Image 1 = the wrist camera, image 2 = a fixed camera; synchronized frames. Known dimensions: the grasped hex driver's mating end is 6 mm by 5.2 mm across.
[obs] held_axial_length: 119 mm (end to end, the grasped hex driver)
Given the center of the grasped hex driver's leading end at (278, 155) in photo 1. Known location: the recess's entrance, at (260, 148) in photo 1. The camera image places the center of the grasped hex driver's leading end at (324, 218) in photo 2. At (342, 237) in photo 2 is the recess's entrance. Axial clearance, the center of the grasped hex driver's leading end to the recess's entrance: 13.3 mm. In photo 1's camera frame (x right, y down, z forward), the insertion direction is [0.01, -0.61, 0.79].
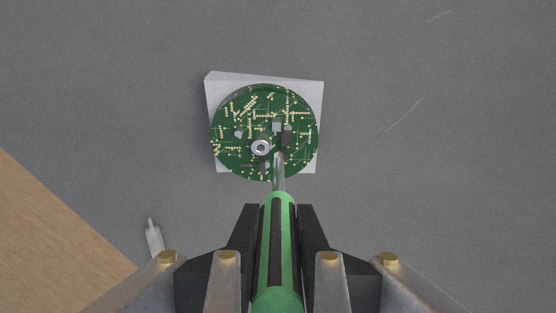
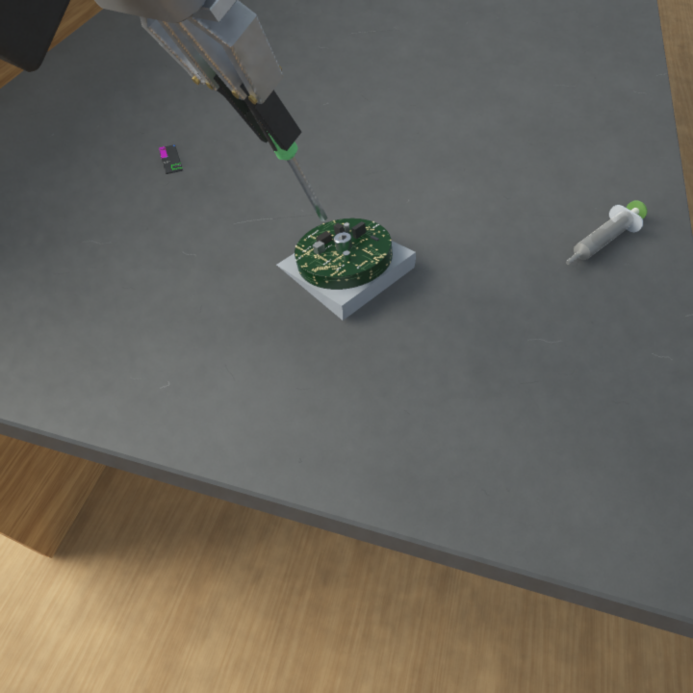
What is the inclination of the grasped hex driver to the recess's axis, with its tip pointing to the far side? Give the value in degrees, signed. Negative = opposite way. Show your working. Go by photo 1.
Tip at (278, 155)
50 mm back along its center line: (278, 194)
If it were straight, that would be at (278, 219)
The difference has a component of 21.7 px to the near side
At about 1.51 px/mm, that's 21.7 / 1.51 = 14.4 mm
Its tail end leans asin(14.4 / 50) = 17° that way, so its tip points to the far side
Answer: +17
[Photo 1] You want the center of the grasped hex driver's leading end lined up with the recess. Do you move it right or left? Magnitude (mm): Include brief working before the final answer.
Tip at (278, 155), recess at (260, 148)
Gap along the axis ≈ 13.3 mm
Pushed straight in, it lands at (278, 142)
Its miss has a component of 18.0 px right
Scale that way ≈ 1.58 px/mm
Offset = 18.0 / 1.58 = 11.4 mm
Answer: 11.4 mm left
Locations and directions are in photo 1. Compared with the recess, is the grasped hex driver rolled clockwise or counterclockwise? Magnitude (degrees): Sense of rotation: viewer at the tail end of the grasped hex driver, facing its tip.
Unclear from this view: somewhere between 23° clockwise and 8° counterclockwise. I'd look again from closer, or from another side.
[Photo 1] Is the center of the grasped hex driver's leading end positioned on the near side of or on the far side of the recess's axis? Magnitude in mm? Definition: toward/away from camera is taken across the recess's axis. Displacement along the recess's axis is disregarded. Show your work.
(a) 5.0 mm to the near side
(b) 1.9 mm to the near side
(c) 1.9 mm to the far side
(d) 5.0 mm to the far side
Photo 1: tip at (278, 155), recess at (260, 148)
Photo 2: tip at (324, 218), recess at (342, 237)
Let g be the gap along the axis, d the offset away from photo 1's camera, and s the offset to the right in photo 1
s ≈ 11.4 mm
In photo 1 it looks 3.5 mm out along the axis: 0.59 g + 0.81 d - 0.04 s = 3.5
In photo 2 it looks -10.5 mm across the axis (right is positive): 0.83 d - 0.56 s = -10.5
Solving: g = 13.5 mm, d = -5.0 mm
Answer: a
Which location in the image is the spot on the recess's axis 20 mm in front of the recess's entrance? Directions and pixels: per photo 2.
(338, 212)
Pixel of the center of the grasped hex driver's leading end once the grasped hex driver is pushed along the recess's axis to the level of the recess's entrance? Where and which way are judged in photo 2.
(327, 234)
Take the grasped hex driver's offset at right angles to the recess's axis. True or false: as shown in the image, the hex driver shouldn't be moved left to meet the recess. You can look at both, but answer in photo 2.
True
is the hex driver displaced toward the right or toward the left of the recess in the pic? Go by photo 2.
toward the left
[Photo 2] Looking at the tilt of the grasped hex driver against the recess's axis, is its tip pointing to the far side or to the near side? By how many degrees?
10° to the far side
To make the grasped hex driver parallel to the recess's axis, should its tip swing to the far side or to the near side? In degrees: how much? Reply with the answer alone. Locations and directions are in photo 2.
10° to the near side
